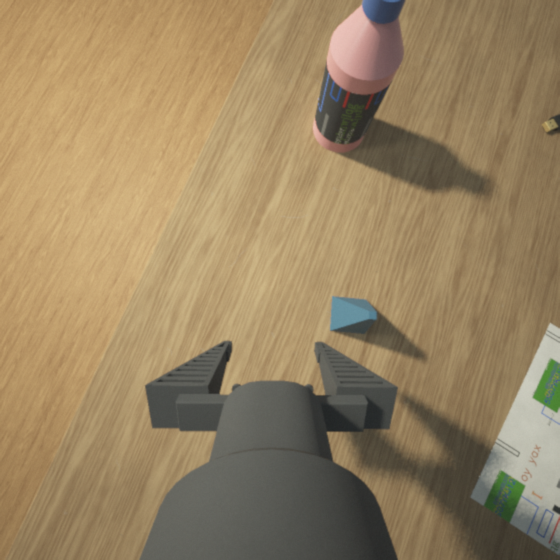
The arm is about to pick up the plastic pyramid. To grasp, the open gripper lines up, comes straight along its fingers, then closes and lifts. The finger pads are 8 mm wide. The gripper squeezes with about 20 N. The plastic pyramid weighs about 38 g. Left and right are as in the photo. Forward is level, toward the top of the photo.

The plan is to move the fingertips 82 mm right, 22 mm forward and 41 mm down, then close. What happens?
It's held firmly, and lifts cleanly.

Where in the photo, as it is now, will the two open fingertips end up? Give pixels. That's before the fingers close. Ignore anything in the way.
[329, 314] and [394, 315]
